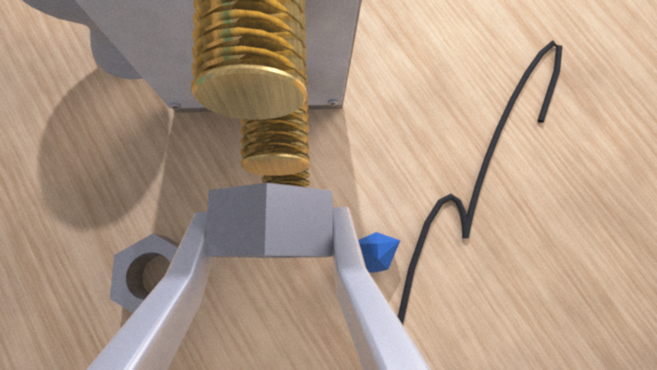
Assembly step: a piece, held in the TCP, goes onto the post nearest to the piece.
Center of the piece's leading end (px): [274, 195]
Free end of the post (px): [275, 167]
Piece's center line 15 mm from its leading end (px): [273, 240]
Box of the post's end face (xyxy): [242, 158, 307, 175]
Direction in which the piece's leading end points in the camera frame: [0.00, -0.98, 0.20]
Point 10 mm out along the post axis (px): [275, 196]
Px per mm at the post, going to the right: 3.0

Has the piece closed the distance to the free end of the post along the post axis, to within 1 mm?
No
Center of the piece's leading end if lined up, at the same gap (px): [275, 194]
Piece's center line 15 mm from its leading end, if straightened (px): [274, 240]
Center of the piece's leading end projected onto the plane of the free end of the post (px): [274, 169]

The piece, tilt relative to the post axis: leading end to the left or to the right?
Right

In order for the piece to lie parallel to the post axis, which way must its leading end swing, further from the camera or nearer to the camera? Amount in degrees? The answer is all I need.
1 degree further

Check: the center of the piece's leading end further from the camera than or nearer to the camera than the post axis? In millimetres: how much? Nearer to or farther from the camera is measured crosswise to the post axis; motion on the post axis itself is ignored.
2.1 mm further
